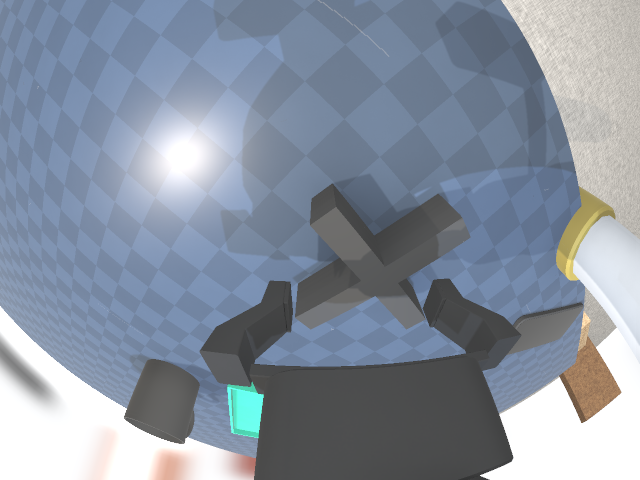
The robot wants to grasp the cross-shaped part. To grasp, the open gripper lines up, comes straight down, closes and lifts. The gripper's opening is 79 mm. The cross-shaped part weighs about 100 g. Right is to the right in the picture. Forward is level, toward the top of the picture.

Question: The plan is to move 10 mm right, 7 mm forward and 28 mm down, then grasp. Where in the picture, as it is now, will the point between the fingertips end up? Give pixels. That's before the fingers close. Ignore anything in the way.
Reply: [374, 256]

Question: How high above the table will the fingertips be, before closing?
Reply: 13 mm

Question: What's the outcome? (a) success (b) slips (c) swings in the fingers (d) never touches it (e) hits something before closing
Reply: a
